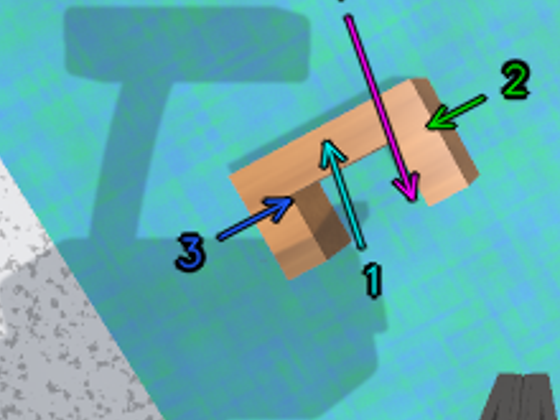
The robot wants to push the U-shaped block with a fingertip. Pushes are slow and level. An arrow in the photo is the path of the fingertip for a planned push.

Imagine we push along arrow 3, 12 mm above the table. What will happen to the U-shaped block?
It slides along with almost no turn.
